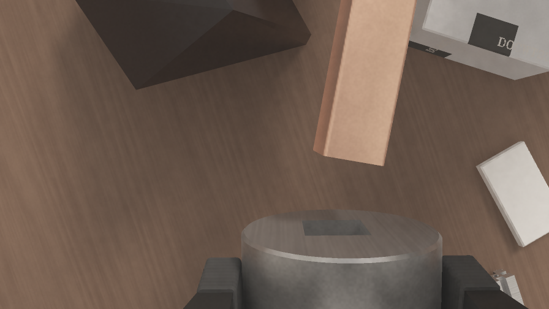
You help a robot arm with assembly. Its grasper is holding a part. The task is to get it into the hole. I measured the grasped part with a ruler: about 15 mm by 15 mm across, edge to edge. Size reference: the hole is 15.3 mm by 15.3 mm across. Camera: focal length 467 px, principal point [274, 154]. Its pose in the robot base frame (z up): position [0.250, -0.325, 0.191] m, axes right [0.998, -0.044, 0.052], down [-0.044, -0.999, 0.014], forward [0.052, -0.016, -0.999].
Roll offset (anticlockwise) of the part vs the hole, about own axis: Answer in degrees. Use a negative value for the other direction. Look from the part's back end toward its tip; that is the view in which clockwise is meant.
6
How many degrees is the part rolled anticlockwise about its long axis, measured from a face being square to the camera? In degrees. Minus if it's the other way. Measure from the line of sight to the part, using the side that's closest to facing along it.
15
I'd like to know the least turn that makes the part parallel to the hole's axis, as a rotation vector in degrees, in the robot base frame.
[-1, -1, 11]
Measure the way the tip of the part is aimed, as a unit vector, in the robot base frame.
[-0.22, -0.97, -0.08]
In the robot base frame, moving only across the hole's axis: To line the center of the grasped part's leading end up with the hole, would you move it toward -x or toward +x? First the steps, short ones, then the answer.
Move to the right ≈ -3.0 mm, along [0.98, -0.04, 0.19]
Move further from the camera ≈ -3.4 mm, along [0.19, 0.07, -0.98]
x: -3.0 × 0.98 + -3.4 × 0.19 = -3.6 mm
Answer: -x
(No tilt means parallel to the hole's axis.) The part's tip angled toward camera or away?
toward
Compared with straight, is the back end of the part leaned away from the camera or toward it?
Away from the camera
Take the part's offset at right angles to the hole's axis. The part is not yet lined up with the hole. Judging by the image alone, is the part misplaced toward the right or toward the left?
Toward the right
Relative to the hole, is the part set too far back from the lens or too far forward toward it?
Too far back from the lens, 3.4 mm.
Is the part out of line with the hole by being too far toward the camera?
No
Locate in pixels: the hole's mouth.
[334, 227]
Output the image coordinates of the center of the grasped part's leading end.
[346, 157]
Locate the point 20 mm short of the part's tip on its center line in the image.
[362, 77]
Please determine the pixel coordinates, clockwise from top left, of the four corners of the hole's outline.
[301, 220], [360, 219], [371, 235], [304, 235]
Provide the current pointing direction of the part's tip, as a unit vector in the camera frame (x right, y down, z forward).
[-0.18, 0.98, 0.09]
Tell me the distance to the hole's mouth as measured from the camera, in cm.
11.7 cm
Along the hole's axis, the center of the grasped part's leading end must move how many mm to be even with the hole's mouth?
16.9 mm
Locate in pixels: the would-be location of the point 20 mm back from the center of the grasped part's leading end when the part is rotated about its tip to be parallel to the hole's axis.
[346, 76]
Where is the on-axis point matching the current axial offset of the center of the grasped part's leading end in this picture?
[334, 158]
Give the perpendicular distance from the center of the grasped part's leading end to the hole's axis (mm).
4.5
